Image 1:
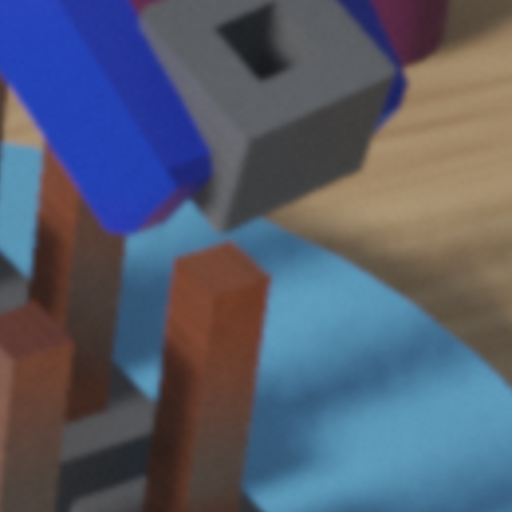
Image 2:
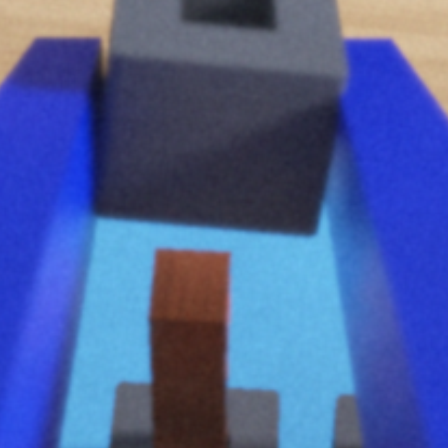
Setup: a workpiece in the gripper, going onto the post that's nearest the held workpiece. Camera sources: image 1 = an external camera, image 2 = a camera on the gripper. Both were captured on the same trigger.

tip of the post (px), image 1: (222, 267)
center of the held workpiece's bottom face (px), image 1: (239, 139)
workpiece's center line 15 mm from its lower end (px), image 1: (265, 50)
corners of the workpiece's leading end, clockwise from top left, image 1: (112, 109), (258, 44), (366, 169), (219, 238)
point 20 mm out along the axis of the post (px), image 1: (243, 115)
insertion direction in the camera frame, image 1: [-0.03, 0.84, 0.54]
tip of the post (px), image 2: (190, 283)
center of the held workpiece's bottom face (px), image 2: (204, 157)
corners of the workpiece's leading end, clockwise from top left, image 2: (103, 83), (302, 102), (318, 241), (90, 220)
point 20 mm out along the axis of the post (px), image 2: (188, 156)
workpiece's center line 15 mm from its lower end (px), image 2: (226, 15)
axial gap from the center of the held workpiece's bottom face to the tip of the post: 1.8 cm
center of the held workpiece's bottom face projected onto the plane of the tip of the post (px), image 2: (204, 272)
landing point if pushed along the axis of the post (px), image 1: (220, 277)
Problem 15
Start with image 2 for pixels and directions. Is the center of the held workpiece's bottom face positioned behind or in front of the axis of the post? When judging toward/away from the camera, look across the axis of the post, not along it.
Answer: behind
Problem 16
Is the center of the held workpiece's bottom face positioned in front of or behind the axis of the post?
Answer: behind
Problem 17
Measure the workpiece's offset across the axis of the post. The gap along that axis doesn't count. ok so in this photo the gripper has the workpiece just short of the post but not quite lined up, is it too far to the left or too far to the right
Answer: too far to the right
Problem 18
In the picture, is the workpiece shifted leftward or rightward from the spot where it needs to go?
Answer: It's shifted rightward.
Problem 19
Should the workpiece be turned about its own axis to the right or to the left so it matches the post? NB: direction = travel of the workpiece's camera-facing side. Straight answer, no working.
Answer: left
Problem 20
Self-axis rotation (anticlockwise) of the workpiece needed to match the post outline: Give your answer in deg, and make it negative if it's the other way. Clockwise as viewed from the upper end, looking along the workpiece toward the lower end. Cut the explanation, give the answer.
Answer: -3
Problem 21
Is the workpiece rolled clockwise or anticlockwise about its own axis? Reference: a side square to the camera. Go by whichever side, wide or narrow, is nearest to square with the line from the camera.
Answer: anticlockwise
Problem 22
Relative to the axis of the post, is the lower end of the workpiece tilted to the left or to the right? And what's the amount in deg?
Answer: left, 7 degrees
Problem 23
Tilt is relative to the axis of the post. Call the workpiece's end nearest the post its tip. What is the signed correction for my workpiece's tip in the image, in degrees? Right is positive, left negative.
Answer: 7°
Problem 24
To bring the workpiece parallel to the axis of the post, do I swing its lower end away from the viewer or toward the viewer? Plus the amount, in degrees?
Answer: away, 16 degrees
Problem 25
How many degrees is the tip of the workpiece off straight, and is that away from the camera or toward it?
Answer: 16°, toward the camera
